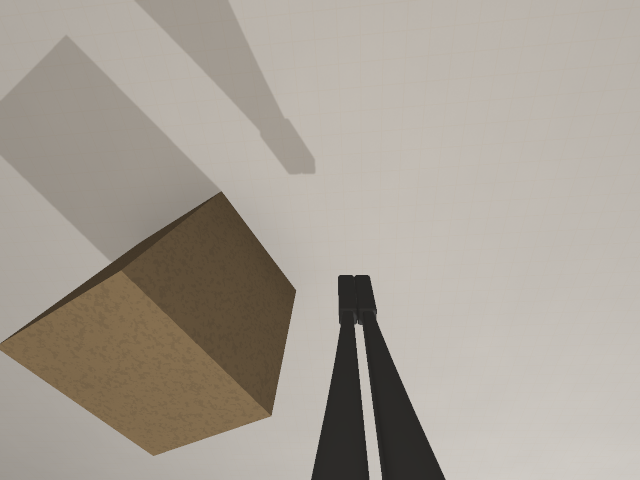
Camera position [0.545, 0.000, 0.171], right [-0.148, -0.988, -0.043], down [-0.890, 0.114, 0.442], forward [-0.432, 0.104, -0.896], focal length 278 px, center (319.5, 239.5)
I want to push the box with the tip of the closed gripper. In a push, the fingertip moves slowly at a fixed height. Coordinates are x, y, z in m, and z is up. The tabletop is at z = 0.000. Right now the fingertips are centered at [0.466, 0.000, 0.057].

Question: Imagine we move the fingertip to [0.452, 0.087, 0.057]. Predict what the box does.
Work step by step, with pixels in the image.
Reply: The push goes from [353, 282] to [196, 318].
In the image, it goes mostly left.
The center of mass is at [190, 310]. Projected to the push's height, it's at [182, 322].
The push's line passes through the center of mass.
Pushing left, through the center of mass, slides it with almost no turn.
Answer: It slides along with almost no turn.

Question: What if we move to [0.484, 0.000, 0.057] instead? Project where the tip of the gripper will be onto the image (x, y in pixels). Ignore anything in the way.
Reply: [349, 249]

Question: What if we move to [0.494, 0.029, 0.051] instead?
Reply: [287, 232]

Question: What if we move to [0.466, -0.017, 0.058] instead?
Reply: [389, 279]

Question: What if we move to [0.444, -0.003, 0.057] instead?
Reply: [362, 316]

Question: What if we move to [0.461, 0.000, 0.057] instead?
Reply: [354, 289]

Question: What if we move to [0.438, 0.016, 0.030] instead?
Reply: [329, 295]
